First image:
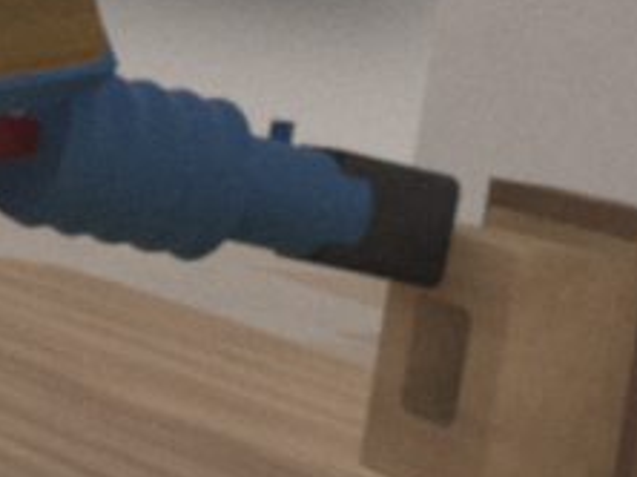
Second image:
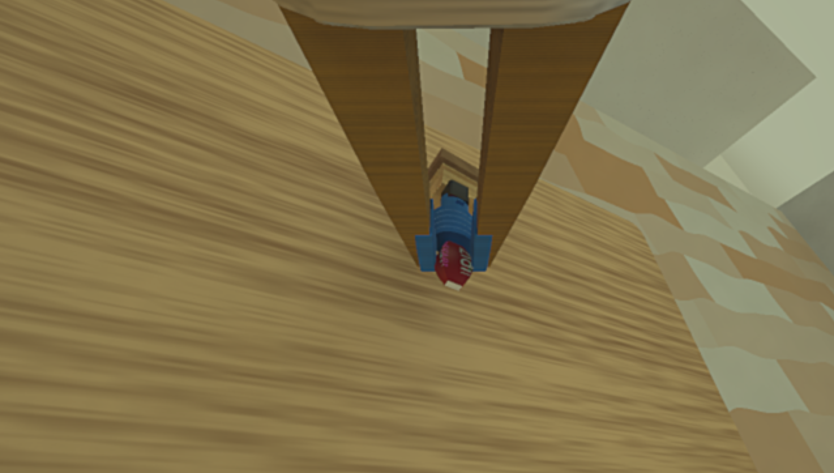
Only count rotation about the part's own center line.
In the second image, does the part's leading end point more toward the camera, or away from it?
away
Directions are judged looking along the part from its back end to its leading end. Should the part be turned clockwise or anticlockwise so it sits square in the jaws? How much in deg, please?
anticlockwise, 29°
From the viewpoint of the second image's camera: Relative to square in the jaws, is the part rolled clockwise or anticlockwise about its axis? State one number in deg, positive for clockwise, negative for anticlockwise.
29
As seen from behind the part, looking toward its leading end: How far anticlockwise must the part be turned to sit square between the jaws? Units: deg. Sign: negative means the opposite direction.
29
